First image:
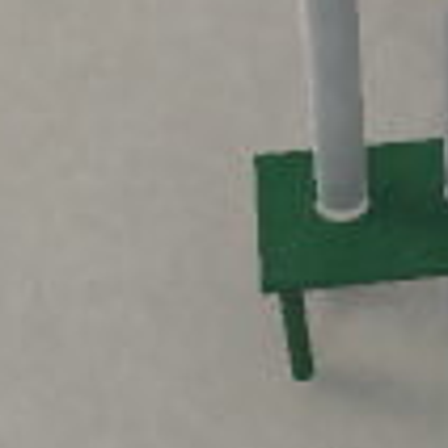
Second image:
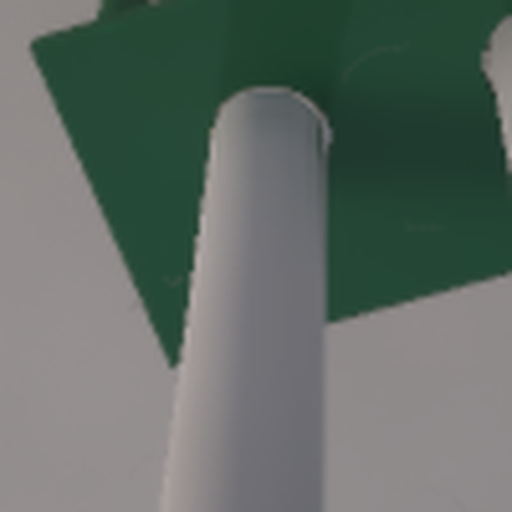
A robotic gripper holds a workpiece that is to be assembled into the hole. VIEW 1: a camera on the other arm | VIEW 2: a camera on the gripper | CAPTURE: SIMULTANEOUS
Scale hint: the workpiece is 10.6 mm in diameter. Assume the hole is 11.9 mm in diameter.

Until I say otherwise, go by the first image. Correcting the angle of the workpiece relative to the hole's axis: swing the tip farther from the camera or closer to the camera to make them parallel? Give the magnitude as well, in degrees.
Farther, 3 degrees
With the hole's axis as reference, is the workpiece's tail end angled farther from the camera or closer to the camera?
Farther
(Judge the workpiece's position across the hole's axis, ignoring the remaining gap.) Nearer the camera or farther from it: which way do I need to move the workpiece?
Nearer the camera.
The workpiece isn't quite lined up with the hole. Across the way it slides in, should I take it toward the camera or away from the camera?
toward
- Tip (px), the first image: x=342, y=195
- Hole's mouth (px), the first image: x=341, y=200
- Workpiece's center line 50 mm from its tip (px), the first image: x=329, y=8
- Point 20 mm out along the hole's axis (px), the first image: x=335, y=135
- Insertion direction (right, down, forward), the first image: [-0.02, 0.63, 0.77]
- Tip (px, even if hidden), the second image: x=268, y=135
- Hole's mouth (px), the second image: x=268, y=142
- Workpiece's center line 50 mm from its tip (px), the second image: x=248, y=428
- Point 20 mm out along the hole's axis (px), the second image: x=262, y=250
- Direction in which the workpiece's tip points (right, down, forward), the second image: [-0.01, -0.40, 0.92]
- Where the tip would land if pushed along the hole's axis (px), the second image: x=268, y=133
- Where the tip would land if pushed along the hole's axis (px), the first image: x=342, y=196
